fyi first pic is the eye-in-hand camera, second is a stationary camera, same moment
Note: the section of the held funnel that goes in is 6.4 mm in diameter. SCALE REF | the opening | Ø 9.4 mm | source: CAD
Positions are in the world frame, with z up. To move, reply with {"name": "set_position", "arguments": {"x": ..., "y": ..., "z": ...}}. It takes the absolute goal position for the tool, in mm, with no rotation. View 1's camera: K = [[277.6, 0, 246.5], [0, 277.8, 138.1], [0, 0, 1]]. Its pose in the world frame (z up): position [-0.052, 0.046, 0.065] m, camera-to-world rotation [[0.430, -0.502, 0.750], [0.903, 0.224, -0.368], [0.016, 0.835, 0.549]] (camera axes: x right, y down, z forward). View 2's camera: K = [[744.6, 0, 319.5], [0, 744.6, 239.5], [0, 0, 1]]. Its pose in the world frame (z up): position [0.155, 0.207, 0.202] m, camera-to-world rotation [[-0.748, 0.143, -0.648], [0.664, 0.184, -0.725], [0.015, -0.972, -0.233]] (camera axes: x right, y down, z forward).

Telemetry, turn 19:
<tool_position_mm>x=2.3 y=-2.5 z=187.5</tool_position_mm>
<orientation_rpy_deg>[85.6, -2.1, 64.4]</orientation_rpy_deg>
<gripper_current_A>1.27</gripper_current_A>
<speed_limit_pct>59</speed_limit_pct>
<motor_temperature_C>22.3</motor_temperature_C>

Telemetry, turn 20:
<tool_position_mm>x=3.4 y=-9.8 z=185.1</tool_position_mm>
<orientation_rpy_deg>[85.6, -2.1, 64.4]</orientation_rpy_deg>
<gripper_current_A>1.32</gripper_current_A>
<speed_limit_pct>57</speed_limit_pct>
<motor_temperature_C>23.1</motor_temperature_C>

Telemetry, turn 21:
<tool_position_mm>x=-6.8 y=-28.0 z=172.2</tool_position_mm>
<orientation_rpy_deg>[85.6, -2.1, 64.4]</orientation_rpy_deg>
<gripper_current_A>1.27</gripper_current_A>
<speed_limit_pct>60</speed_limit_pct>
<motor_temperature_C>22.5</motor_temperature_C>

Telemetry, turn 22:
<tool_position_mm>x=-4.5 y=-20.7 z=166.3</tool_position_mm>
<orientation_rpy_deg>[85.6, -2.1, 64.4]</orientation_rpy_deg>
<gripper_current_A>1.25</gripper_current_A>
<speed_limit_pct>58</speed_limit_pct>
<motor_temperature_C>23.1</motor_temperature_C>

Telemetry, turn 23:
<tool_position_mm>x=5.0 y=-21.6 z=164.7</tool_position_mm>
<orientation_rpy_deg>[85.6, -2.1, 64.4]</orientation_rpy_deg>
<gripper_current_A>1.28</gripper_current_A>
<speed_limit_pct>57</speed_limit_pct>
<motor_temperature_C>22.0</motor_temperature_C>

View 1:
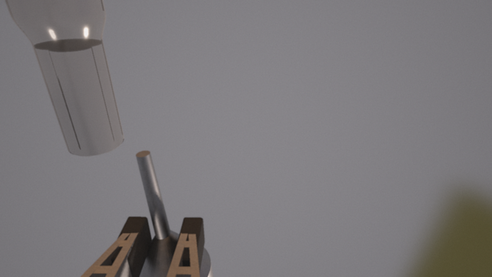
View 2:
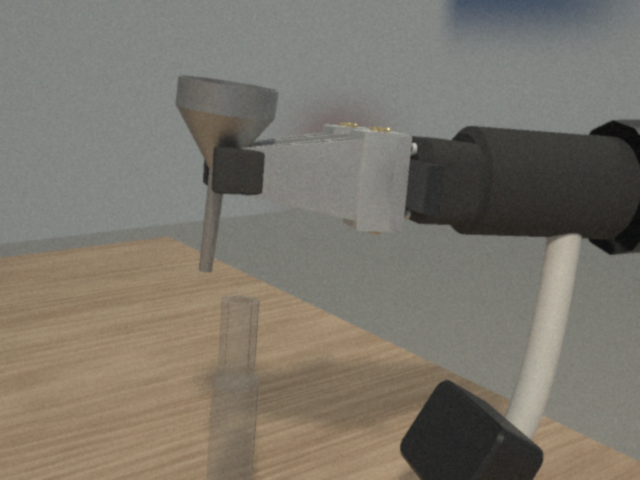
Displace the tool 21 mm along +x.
{"name": "set_position", "arguments": {"x": 26.0, "y": -21.6, "z": 164.7}}

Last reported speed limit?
57%

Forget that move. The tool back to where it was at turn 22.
{"name": "set_position", "arguments": {"x": -4.5, "y": -20.7, "z": 166.3}}
